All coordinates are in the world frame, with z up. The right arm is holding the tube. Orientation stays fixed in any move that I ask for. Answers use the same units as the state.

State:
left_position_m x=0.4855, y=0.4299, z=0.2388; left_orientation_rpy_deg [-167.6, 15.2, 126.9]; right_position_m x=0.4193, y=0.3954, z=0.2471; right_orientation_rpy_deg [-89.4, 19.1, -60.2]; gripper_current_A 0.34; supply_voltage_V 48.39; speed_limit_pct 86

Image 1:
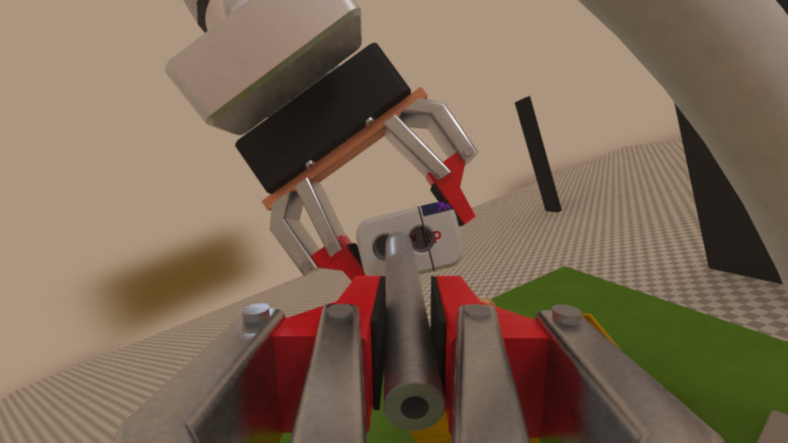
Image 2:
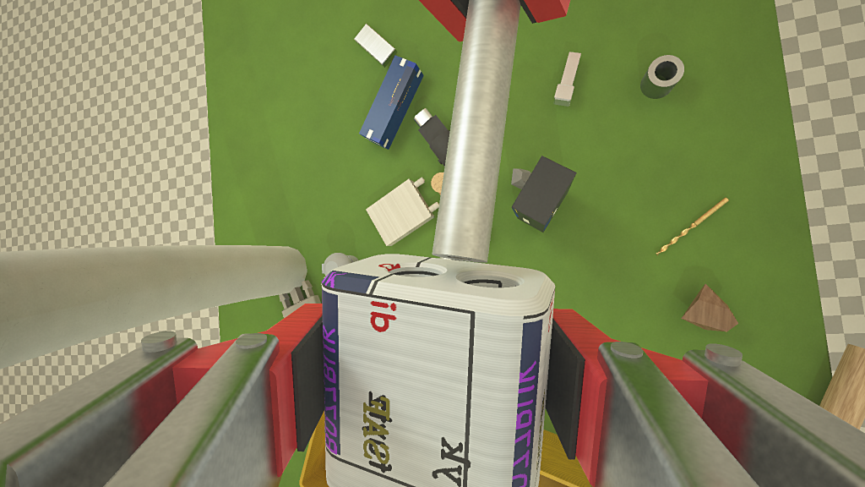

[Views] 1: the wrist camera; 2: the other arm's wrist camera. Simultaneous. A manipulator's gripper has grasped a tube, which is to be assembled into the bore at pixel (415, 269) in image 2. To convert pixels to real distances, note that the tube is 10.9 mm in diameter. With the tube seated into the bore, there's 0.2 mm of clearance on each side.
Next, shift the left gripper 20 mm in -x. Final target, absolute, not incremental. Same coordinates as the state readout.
x=0.4655, y=0.4299, z=0.2388
